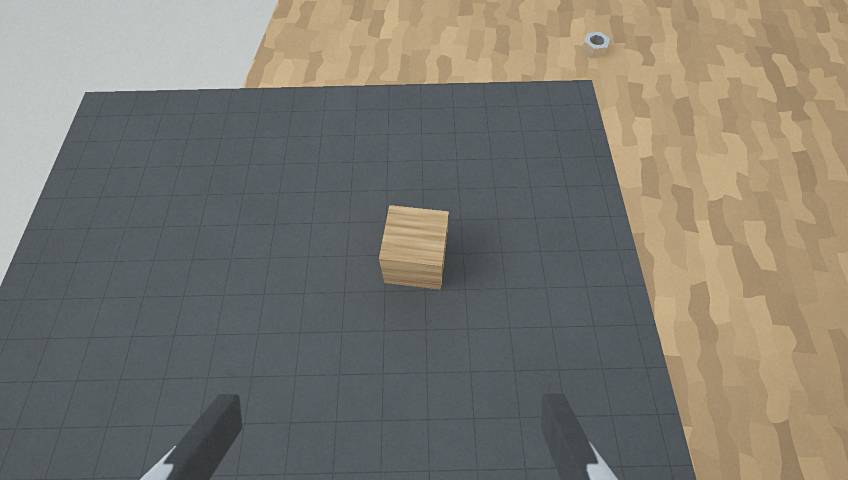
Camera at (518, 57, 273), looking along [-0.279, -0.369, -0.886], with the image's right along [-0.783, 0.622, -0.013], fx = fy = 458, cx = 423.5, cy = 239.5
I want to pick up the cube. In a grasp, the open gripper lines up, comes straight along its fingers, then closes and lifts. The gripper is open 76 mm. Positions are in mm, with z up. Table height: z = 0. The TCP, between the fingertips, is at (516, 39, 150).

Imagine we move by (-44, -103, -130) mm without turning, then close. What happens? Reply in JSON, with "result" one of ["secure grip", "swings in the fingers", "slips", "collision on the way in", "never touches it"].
{"result": "collision on the way in"}

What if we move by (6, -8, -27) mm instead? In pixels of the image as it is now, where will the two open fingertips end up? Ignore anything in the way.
(244, 414) and (490, 414)
